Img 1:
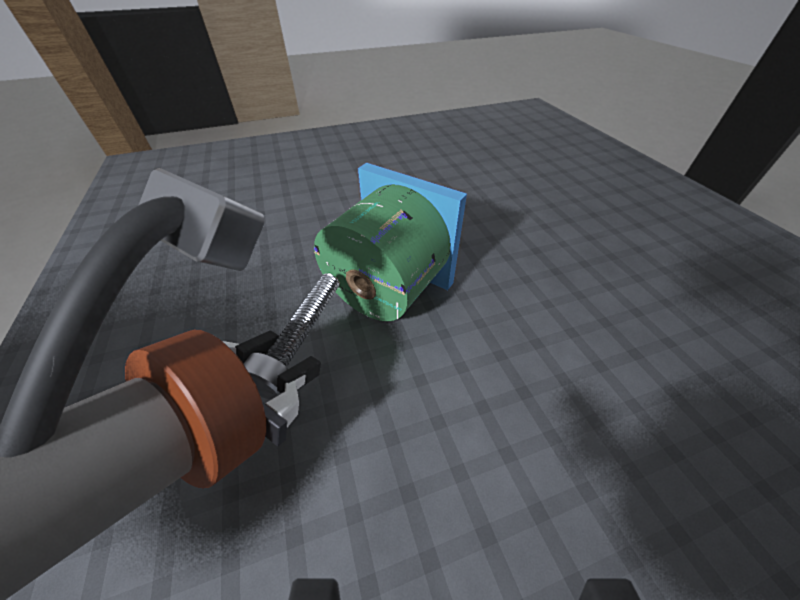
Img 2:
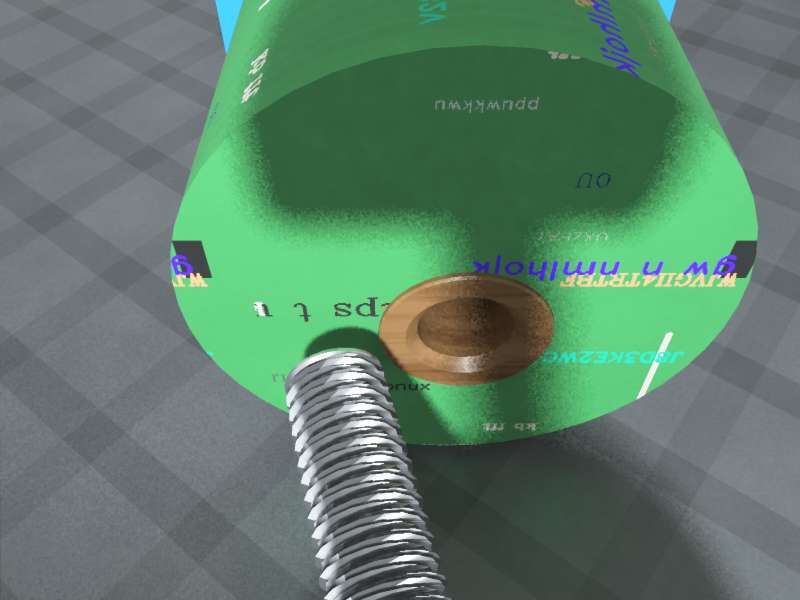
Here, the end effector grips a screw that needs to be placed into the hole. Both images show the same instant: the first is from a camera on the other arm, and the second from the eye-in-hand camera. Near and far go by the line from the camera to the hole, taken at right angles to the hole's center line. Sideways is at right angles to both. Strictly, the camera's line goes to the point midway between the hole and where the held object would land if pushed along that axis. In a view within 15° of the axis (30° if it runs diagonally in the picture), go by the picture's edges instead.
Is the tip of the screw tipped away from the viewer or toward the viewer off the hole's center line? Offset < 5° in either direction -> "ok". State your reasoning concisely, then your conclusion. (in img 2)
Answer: If it were straight, the screw would be seen about 55° from end-on
It's seen about 55° from end-on
Its back end leans 55 - 55 = 0°
Final answer: ok
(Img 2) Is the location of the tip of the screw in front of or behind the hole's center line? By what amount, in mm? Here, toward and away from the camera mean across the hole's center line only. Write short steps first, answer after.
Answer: Img 2: tip at (333, 377), hole at (466, 337)
Img 1: tip at (331, 280), hole at (360, 285)
Let g be the gap along the axis, d the offset away from img 2's camera, and s the offset to the right in img 2
s ≈ -21.6 mm
In img 2 it looks 4.7 mm out along the axis: 0.79 g + 0.61 d + 0.07 s = 4.7
In img 1 it looks -19.0 mm across the axis (down is positive): 0.57 d + 0.82 s = -19.0
Solving: g = 9.6 mm, d = -2.3 mm
Final answer: 2.3 mm in front
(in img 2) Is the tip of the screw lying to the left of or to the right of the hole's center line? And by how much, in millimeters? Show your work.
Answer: Tip at (333, 377), hole at (466, 337)
Gap along the axis ≈ 9.6 mm
Pushed straight in, it lands at (336, 329)
Its miss has a component of 129.4 px to the left
Scale that way ≈ 6.0 px/mm
Offset = 129.4 / 6.0 = 21.6 mm
Final answer: 21.6 mm left
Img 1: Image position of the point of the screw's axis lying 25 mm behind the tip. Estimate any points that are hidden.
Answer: (316, 302)
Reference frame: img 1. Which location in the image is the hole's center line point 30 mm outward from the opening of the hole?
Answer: (335, 309)
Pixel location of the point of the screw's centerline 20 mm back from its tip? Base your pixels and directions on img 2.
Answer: (360, 491)
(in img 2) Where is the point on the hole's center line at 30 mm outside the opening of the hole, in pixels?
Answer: (479, 506)
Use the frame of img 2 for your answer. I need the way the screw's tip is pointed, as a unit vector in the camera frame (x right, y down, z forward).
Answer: [-0.25, -0.72, 0.64]
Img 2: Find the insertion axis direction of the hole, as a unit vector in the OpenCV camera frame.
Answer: [0.00, -0.75, 0.66]
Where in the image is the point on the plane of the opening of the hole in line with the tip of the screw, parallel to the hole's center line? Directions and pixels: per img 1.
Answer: (338, 273)
